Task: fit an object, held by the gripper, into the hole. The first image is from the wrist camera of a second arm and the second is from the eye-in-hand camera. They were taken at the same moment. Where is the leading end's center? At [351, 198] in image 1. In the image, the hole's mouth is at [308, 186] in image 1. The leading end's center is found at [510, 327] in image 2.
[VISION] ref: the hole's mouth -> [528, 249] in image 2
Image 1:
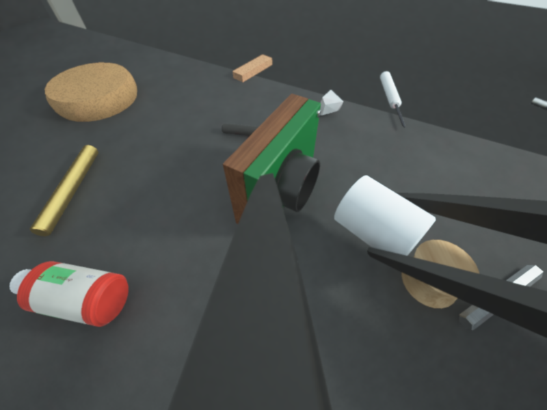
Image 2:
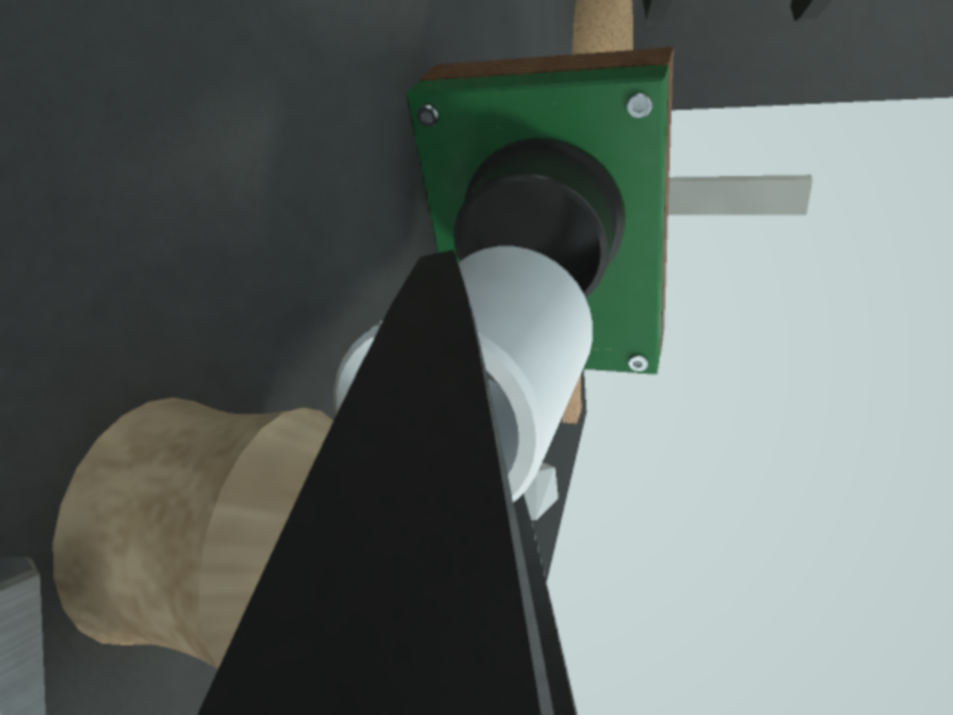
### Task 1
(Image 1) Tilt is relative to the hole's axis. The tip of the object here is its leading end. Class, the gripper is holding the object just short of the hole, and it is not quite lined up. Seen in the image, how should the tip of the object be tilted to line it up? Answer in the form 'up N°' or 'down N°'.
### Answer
down 12°
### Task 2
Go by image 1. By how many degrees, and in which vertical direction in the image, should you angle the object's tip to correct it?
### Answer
12° down
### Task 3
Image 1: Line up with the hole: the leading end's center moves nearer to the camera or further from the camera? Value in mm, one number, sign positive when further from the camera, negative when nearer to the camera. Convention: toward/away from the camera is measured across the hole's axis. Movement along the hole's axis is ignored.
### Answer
0.7
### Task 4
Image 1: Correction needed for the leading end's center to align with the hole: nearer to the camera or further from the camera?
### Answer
Further
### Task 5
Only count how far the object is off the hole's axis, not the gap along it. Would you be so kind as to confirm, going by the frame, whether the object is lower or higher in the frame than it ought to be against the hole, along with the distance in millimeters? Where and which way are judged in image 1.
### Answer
Higher, 3.5 mm
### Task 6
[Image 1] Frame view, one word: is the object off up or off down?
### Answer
up
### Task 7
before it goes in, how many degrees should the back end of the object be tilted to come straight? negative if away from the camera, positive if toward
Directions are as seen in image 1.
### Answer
-11°
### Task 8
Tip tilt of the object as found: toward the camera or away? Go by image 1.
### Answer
As found, the tip is tilted 11° away from the camera.
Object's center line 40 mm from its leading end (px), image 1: [407, 236]
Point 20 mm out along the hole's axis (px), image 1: [335, 197]
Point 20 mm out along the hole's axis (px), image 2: [507, 293]
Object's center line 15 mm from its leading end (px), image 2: [489, 353]
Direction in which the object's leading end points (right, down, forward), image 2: [0.31, -0.37, 0.88]
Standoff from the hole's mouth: 29.6 mm
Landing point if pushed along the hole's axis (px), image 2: [540, 257]
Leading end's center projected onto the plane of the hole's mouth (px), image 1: [310, 181]
